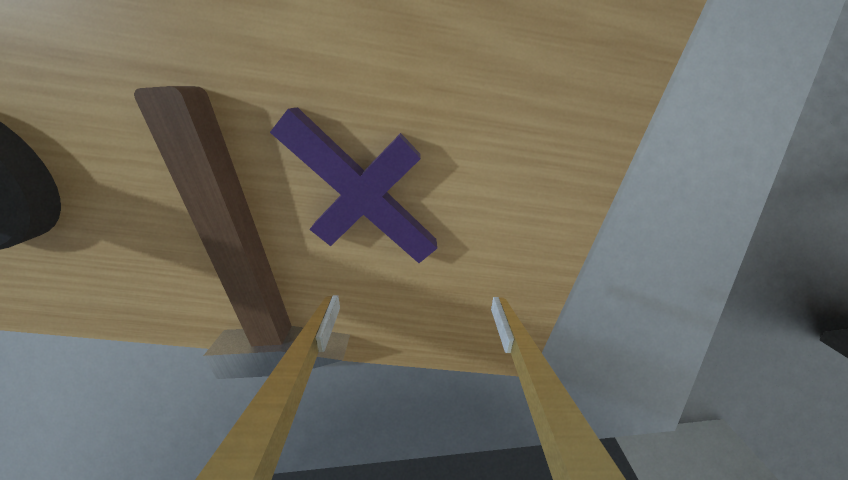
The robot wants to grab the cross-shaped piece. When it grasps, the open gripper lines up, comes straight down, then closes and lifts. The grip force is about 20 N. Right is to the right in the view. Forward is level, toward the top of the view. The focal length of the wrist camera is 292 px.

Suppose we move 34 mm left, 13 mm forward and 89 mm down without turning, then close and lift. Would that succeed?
Yes.

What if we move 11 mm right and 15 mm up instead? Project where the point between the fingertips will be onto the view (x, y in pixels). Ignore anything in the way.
[449, 330]

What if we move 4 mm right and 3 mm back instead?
[426, 308]
